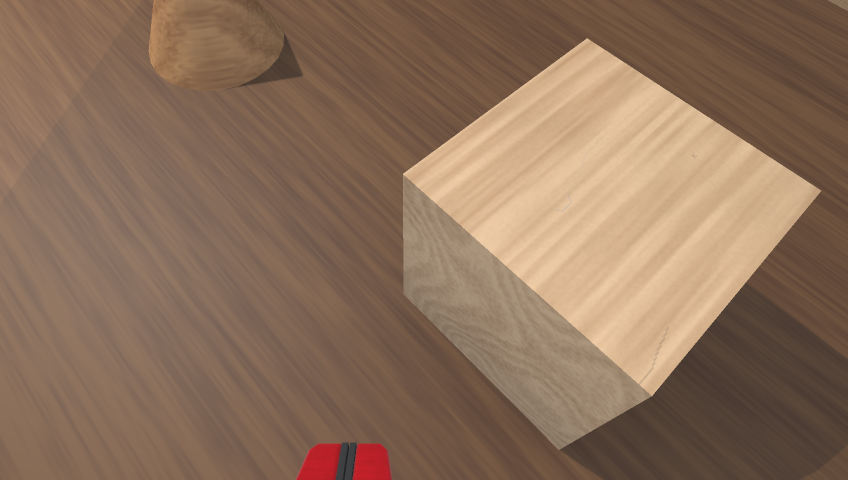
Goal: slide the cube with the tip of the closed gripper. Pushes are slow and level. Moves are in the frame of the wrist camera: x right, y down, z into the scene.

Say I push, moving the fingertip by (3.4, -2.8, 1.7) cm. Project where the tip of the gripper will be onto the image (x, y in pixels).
(524, 286)

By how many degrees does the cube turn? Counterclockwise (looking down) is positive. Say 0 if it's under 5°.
0
